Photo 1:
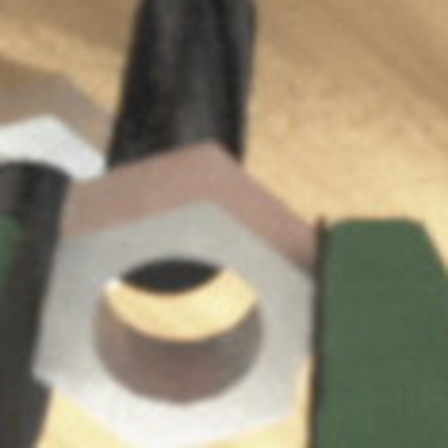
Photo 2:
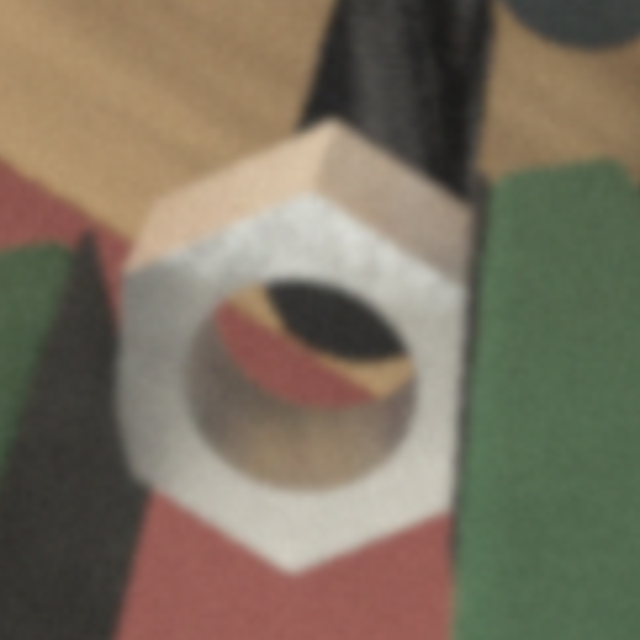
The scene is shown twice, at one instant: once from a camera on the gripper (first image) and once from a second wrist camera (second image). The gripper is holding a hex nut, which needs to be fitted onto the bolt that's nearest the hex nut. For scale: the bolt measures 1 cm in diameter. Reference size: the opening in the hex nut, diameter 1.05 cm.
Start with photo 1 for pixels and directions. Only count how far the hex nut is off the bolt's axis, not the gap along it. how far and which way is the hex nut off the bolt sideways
1 mm right
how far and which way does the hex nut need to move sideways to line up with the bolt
1 mm left
